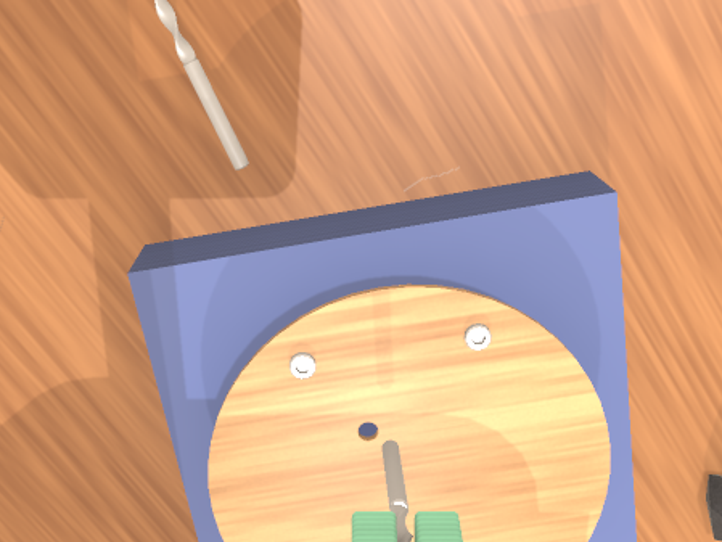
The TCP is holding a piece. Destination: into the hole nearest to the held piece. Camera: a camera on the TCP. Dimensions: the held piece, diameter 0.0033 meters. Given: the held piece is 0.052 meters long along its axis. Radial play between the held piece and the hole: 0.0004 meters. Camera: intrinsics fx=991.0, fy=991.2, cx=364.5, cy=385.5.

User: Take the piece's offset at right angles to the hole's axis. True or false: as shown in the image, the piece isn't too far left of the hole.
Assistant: True
